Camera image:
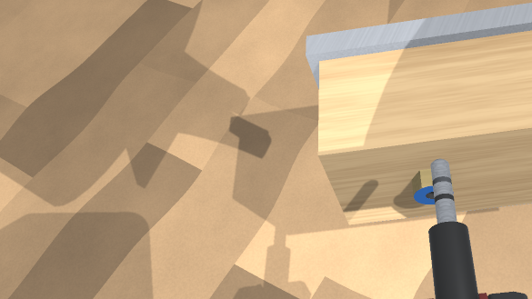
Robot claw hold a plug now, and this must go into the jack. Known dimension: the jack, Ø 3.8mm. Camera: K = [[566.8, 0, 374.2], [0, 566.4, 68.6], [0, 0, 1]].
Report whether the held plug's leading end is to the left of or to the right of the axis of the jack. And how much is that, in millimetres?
2.1 mm right
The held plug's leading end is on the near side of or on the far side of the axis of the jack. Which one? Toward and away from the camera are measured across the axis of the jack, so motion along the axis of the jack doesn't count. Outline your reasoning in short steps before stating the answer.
Tip at (439, 162), jack at (433, 195)
Gap along the axis ≈ 8.4 mm
Pushed straight in, it lands at (434, 125)
Its miss has a component of 68.2 px to the near side
Scale that way ≈ 2.33 px/mm
Offset = 68.2 / 2.33 = 29.3 mm
Answer: Near side
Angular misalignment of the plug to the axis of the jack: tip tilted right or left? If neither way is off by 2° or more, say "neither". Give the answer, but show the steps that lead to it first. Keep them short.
Tip at (439, 162)
20 mm back along its center line: (452, 264)
If it were straight, that would be at (454, 266)
The difference has a component of 1.6 px left
At about 6.02 px/mm, that's 1.6 / 6.02 = 0.3 mm
Its rear end leans asin(0.3 / 20) = 1° that way, so its tip points right
Answer: neither
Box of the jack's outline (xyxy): [425, 191, 441, 198]
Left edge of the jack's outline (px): (425, 196)
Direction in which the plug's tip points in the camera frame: [-0.03, -0.74, 0.67]
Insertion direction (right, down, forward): [-0.05, -0.76, 0.65]
